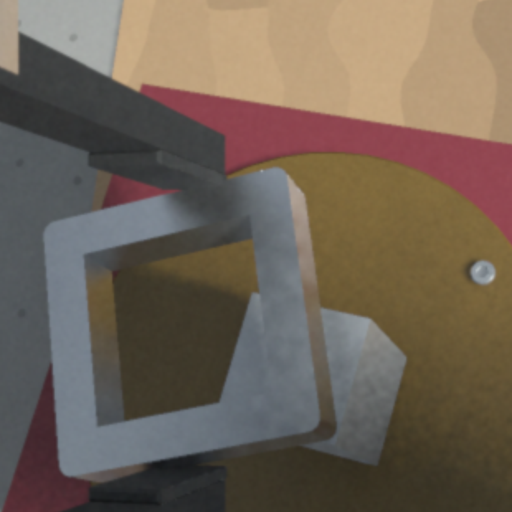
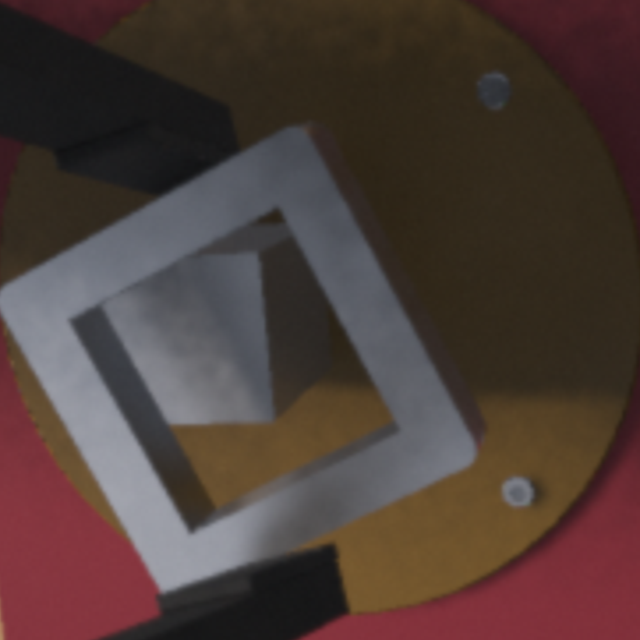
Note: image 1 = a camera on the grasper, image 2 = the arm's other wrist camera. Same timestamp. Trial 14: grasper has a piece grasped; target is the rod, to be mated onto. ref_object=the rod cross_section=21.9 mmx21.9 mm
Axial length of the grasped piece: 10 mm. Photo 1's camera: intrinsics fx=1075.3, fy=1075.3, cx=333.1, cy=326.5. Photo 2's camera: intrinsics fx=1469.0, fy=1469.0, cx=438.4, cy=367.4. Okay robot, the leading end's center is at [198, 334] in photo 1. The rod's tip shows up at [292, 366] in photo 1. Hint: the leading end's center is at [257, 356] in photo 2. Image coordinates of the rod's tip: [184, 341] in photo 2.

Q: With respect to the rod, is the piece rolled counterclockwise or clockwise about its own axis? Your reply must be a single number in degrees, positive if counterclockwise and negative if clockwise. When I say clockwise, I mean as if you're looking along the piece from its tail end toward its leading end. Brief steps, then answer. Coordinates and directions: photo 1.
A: Across its leading end, its midline runs from [185, 215] to [211, 462]
Matched to the rod, that would run from [234, 214] to [160, 459]
So it's rolled about 24° counterclockwise
Final answer: 24
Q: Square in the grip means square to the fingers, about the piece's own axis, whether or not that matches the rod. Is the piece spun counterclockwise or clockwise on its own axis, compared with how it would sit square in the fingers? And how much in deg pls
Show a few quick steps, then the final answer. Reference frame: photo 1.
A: Across its leading end, its midline runs from [185, 215] to [211, 462]
Square in the fingers, that would run from [209, 212] to [186, 464]
So it's rolled about 12° counterclockwise
Final answer: Counterclockwise, 12°
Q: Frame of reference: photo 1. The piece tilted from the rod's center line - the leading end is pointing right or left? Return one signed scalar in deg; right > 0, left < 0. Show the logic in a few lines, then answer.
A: Leading end at [198, 334]
10 mm back along its center line: [173, 320]
If it were straight, that would be at [174, 320]
The difference has a component of 0.3 px left
At about 6.04 px/mm, that's 0.3 / 6.04 = 0.0 mm
Its tail end leans asin(0.0 / 10) = 0° that way
Final answer: 0
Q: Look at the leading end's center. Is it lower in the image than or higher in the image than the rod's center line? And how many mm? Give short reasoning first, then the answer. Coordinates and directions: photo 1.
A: Leading end at [198, 334], rod at [292, 366]
Gap along the axis ≈ 11.5 mm
Pushed straight on, it lands at [223, 349]
Its miss has a component of 20.8 px up in the image
Scale that way ≈ 5.71 px/mm
Offset = 20.8 / 5.71 = 3.6 mm
Final answer: Higher, 3.6 mm
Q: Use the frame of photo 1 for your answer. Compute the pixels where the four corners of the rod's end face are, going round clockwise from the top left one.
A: [252, 292], [370, 318], [335, 445], [216, 413]
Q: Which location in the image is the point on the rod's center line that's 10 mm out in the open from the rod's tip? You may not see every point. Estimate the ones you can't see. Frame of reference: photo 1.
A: [274, 354]
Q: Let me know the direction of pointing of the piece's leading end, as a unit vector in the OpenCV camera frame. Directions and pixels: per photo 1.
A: [0.26, 0.23, 0.94]
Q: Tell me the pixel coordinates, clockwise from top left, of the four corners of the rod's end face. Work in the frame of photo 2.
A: [93, 260], [258, 252], [274, 421], [113, 426]
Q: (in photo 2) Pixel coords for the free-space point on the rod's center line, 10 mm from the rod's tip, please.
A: [157, 357]
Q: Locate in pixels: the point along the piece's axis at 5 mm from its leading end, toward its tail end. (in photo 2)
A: [245, 365]
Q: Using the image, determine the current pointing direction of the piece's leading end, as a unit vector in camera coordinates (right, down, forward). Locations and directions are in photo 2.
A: [0.16, -0.22, 0.96]
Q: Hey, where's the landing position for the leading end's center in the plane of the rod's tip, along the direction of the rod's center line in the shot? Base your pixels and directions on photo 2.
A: [283, 337]
